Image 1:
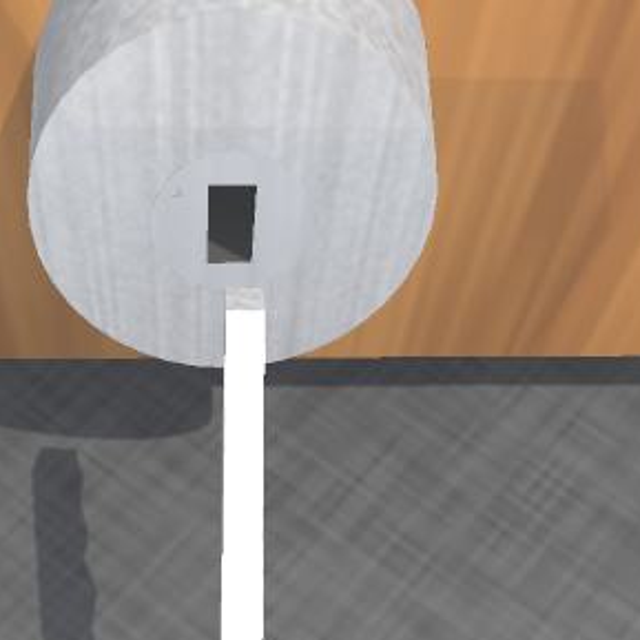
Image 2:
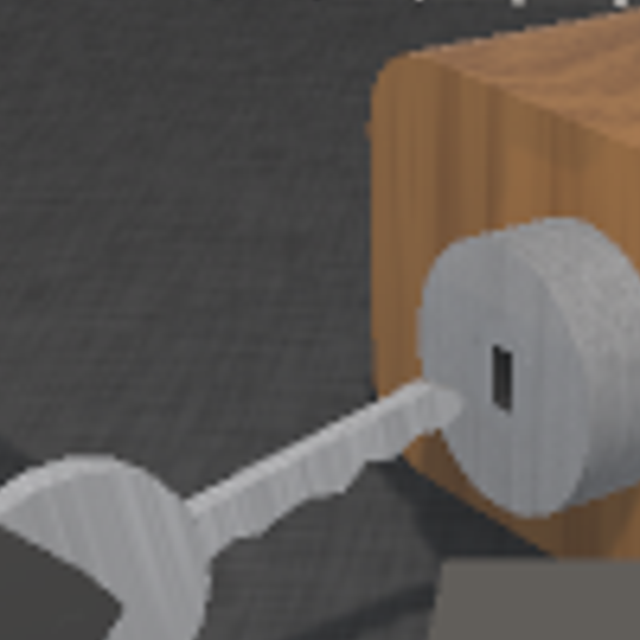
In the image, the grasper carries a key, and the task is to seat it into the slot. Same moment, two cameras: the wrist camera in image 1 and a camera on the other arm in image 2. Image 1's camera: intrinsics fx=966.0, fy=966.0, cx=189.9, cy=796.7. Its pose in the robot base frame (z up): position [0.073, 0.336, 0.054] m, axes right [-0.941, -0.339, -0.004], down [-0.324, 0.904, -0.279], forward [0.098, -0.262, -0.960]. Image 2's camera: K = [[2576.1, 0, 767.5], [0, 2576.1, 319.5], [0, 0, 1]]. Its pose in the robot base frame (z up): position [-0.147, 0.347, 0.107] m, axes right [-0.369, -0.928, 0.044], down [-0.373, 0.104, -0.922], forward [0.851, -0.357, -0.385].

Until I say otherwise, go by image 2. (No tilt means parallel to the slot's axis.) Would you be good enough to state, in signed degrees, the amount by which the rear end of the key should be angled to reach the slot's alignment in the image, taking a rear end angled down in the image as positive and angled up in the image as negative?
-10°

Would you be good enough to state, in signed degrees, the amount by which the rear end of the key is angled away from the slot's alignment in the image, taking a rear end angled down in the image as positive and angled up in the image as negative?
+10°

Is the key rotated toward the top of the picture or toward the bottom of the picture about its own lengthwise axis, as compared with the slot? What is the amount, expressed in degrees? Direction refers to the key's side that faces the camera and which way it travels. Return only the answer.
0°

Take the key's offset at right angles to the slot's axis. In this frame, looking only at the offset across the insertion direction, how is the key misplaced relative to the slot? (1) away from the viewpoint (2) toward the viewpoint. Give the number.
2

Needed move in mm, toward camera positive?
-0.7 mm

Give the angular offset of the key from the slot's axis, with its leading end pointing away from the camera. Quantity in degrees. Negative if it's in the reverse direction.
-7

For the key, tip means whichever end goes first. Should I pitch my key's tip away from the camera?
Yes.
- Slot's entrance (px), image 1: (230, 225)
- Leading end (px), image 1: (243, 295)
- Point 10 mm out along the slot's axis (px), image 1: (232, 335)
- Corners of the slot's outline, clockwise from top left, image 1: (208, 184), (256, 184), (251, 262), (207, 263)
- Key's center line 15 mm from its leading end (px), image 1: (241, 495)
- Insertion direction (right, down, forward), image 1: [0.00, -0.96, 0.28]
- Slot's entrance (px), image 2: (501, 378)
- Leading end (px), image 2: (455, 396)
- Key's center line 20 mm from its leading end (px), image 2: (292, 483)
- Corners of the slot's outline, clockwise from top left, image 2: (491, 342), (511, 353), (510, 413), (491, 402)
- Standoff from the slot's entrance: 6.4 mm
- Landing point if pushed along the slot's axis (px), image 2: (505, 381)
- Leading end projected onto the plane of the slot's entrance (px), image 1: (241, 226)

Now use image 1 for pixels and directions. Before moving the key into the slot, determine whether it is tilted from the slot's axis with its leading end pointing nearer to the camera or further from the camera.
Nearer

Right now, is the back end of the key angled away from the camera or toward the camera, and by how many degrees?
Away from the camera, 12 degrees

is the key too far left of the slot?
no

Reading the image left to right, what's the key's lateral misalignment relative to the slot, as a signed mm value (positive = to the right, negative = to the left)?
+0.8 mm
